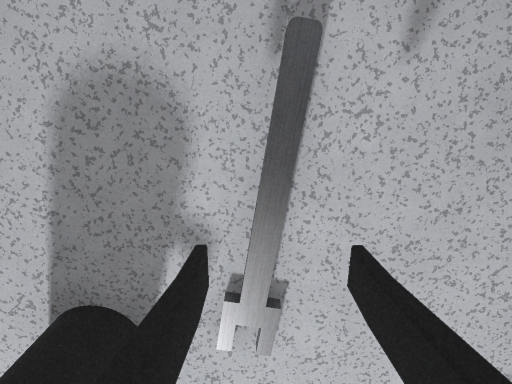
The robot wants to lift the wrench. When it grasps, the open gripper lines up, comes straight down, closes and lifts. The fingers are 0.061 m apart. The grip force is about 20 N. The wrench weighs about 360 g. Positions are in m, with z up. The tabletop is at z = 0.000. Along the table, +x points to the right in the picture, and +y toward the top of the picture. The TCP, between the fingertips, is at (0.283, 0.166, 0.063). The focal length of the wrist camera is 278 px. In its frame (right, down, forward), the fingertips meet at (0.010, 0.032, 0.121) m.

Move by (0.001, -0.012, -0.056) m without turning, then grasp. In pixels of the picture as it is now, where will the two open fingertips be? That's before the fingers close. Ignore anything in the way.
(224, 234) and (320, 235)

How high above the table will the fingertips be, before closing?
0.006 m

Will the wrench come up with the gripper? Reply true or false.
true

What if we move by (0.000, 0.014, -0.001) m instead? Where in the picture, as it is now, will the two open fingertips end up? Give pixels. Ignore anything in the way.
(207, 234) and (351, 235)

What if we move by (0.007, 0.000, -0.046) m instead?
(232, 224) and (335, 224)

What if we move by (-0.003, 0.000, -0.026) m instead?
(210, 239) and (326, 239)
